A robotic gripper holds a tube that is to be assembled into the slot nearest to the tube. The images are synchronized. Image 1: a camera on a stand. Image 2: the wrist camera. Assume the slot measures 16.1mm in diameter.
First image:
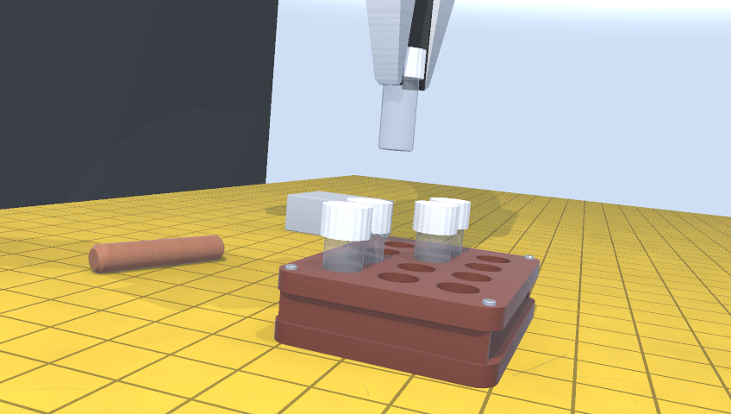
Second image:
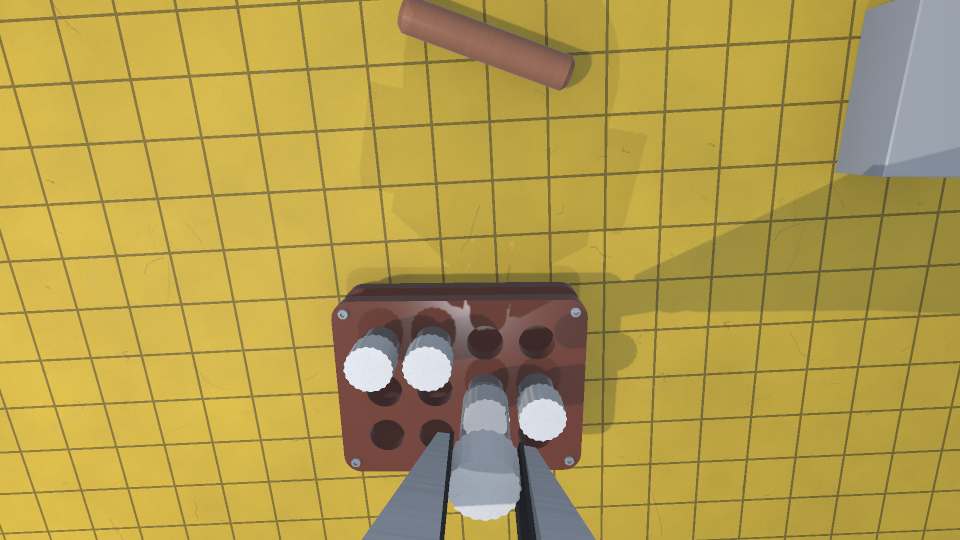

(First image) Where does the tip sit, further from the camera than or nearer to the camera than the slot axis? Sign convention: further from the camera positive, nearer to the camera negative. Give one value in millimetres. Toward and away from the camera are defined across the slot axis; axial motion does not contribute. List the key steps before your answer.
The first image: tip at (395, 150), slot at (383, 251)
The second image: tip at (485, 400), slot at (485, 342)
Let g be the gap along the axis, d the offset away from the first image's camera, and s the offset to the right in the first image
s ≈ 1.3 mm
In the first image it looks 45.0 mm out along the axis: 0.98 g + 0.18 d = 45.0
In the second image it looks -0.2 mm across the axis (right is positive): 0.95 d + 0.32 s = -0.2
Solving: g = 46.0 mm, d = -0.6 mm
Answer: -0.6
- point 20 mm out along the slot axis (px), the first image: (387, 207)
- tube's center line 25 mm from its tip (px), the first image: (400, 93)
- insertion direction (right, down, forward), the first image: [-0.09, 0.99, 0.12]
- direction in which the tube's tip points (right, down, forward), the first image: [-0.08, 0.99, 0.13]
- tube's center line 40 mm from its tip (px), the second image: (484, 479)
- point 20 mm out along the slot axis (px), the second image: (485, 363)
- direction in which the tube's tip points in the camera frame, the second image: [0.02, -0.25, 0.97]
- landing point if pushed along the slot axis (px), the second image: (484, 346)
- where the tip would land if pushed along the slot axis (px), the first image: (386, 251)
